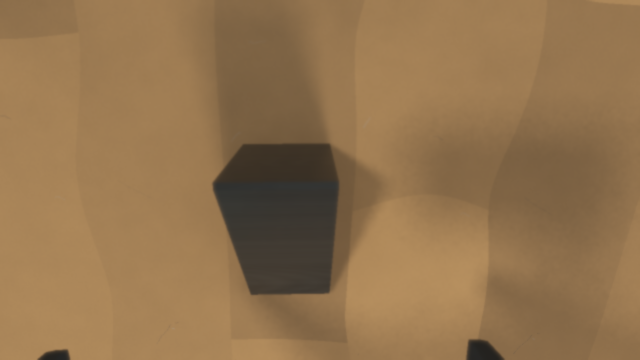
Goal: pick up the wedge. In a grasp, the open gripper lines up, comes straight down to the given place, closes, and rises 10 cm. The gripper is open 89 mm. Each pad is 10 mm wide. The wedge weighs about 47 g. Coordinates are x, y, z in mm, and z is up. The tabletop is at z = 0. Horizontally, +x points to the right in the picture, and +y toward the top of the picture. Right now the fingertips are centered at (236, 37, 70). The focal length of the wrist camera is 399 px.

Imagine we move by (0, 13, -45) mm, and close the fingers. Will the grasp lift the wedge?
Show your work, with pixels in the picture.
Open fingertips: (146, 229) and (419, 223)
Their height above the table: 25 mm
Way in: clear.
The fingers overlap it by 12 mm from their tips.
Width at the pads: 31 mm
Once gripped, the pads press on it head-on.
Weight: about 47 g
Center of mass: (285, 215), 0 mm horizontally from the middle of where it's gripped
The pads can hold that.
Answer: Yes
